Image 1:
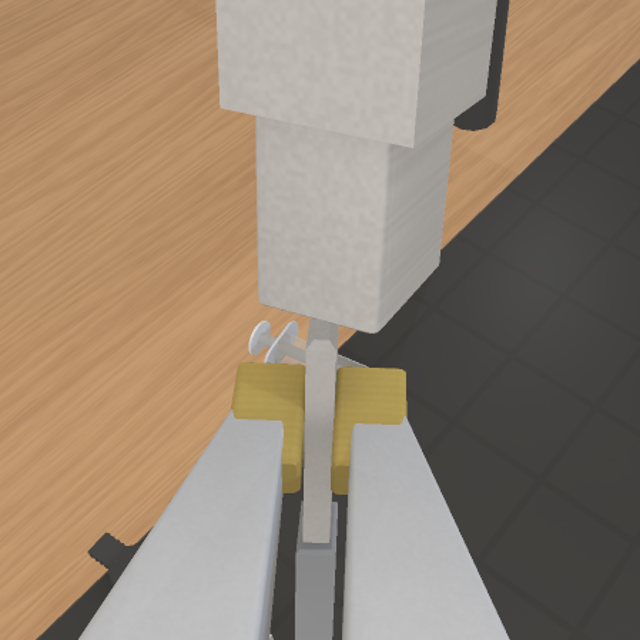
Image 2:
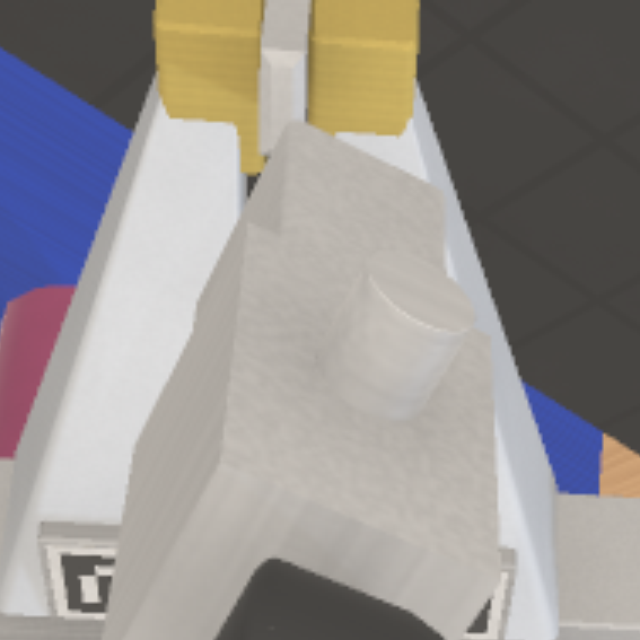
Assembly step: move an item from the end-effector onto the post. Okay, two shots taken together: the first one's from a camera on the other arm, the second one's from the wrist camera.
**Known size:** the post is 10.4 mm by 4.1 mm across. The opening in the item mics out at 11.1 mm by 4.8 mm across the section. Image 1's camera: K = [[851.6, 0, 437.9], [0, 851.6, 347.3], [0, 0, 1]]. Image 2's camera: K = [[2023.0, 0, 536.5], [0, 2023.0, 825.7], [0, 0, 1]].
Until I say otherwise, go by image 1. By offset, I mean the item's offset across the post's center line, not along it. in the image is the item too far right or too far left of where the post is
too far right
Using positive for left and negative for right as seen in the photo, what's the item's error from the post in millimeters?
-4 mm
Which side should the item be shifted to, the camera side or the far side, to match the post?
The far side, 8 mm.
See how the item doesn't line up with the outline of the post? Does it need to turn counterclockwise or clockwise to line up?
counterclockwise
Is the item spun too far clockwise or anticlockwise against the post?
clockwise
